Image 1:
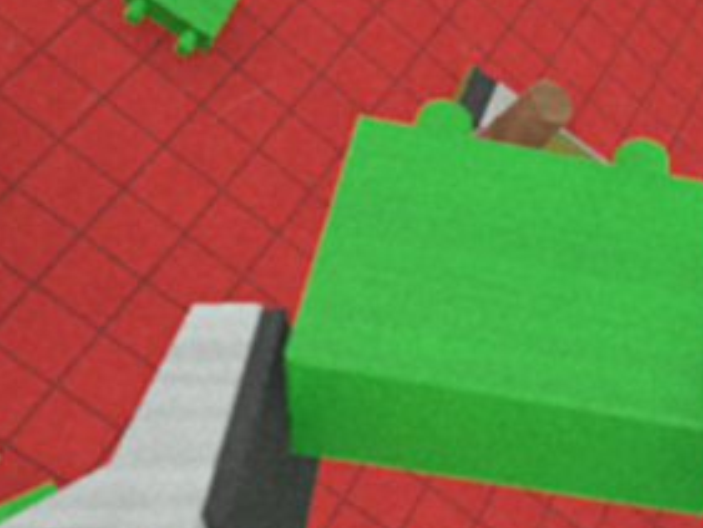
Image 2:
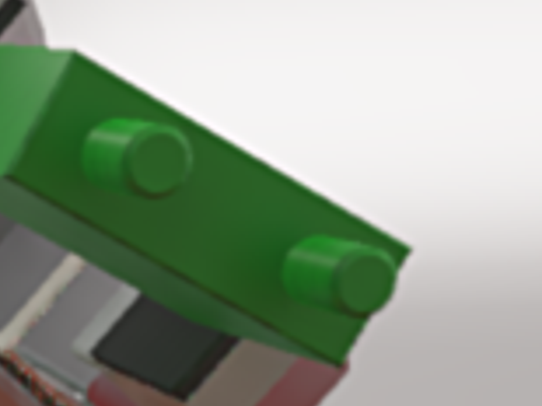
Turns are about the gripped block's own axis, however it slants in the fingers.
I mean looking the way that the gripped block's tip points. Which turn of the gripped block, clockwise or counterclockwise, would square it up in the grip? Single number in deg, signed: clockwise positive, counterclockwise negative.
-12
